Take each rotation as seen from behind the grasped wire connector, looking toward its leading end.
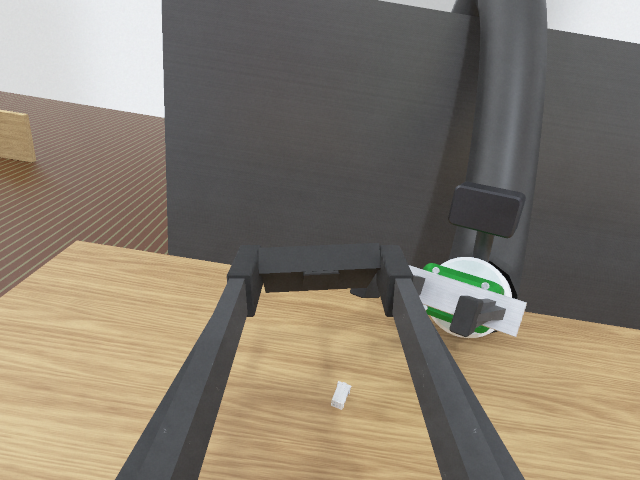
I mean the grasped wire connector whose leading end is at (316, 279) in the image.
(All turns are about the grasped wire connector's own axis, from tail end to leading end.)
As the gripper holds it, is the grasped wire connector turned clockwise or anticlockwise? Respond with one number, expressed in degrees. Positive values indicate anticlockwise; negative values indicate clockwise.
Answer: 4
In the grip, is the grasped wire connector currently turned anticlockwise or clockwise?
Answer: anticlockwise
